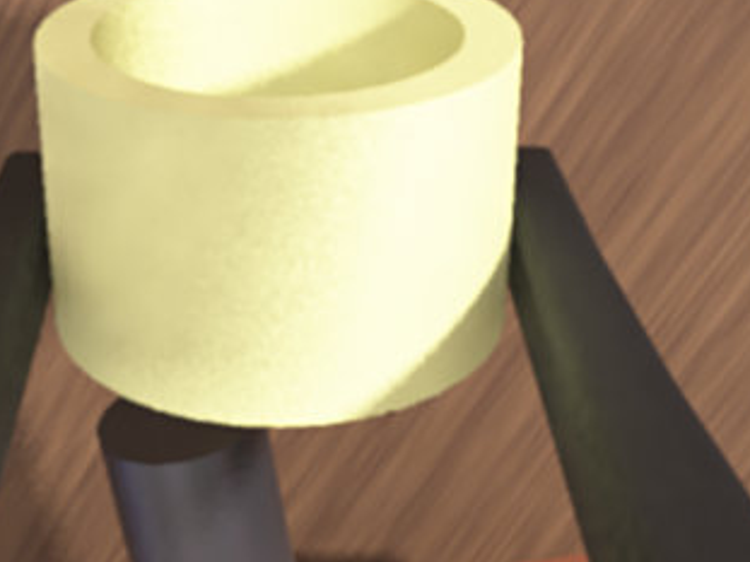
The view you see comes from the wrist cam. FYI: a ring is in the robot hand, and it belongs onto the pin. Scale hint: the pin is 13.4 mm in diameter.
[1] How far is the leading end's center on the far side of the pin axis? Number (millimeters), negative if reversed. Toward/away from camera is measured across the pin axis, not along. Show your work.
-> Leading end at (279, 307), pin at (179, 415)
Gap along the axis ≈ 11.4 mm
Pushed straight on, it lands at (303, 437)
Its miss has a component of 47.9 px toward the camera
Scale that way ≈ 7.03 px/mm
Offset = 47.9 / 7.03 = 6.8 mm
So: -6.8
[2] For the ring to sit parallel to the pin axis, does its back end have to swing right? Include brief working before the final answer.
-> Leading end at (279, 307)
20 mm back along its center line: (277, 44)
If it were straight, that would be at (232, 50)
The difference has a component of 45.5 px right
At about 14.92 px/mm, that's 45.5 / 14.92 = 3.0 mm
Its back end leans asin(3.0 / 20) = 9° that way, so its leading end points left
So: no
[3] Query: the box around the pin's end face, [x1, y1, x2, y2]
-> [96, 369, 262, 464]
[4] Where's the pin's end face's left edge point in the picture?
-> (96, 432)
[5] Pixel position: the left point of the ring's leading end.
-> (56, 323)
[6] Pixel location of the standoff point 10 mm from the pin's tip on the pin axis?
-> (155, 306)
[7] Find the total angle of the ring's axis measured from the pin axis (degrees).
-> 9°
